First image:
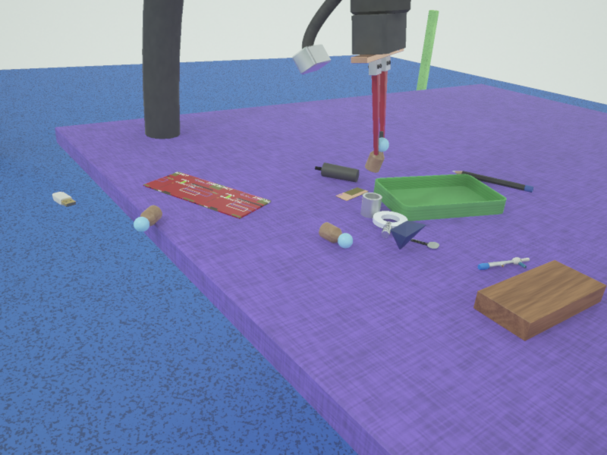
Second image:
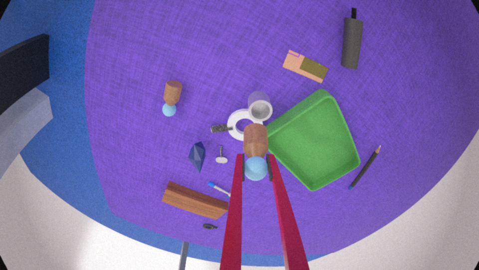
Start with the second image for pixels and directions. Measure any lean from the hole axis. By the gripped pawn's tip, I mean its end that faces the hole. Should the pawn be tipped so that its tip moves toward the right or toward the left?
Its tip should move toward the left.
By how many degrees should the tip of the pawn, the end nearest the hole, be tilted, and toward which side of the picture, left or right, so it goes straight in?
4° to the left
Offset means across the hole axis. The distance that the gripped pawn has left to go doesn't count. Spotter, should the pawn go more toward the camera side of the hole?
No
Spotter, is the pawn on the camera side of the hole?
Yes
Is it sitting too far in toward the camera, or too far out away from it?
Too far in toward the camera
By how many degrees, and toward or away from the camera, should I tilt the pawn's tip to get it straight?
15 degrees, away from the camera.
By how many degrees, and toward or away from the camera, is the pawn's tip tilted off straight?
15 degrees, toward the camera.
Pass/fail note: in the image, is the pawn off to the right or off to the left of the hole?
Off to the left
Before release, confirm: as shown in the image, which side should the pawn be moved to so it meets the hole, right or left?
Right
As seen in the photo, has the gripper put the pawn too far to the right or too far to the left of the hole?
It has put it too far to the left.
